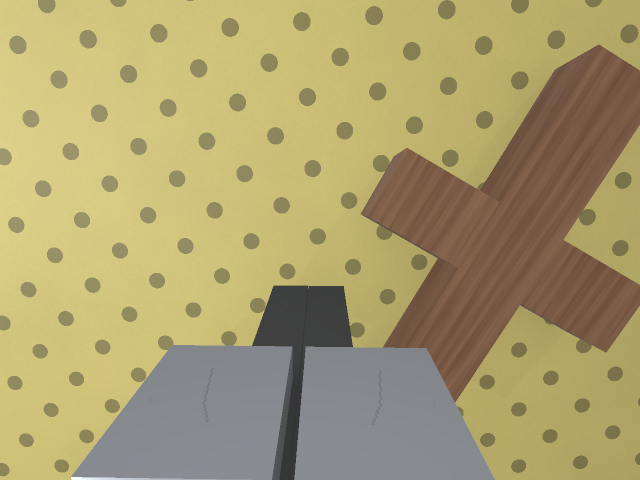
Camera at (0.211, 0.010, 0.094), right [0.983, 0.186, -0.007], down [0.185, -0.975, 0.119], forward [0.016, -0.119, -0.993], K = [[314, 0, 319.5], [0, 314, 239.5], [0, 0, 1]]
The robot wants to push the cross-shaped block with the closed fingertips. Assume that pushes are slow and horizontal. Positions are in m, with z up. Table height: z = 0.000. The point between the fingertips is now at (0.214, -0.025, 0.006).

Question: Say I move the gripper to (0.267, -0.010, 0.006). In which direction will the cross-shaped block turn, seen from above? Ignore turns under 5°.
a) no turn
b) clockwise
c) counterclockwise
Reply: c

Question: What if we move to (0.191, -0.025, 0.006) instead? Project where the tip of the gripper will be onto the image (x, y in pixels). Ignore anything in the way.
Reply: (231, 308)

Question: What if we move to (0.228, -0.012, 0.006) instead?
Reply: (365, 289)

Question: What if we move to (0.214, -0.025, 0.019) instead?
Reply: (306, 341)
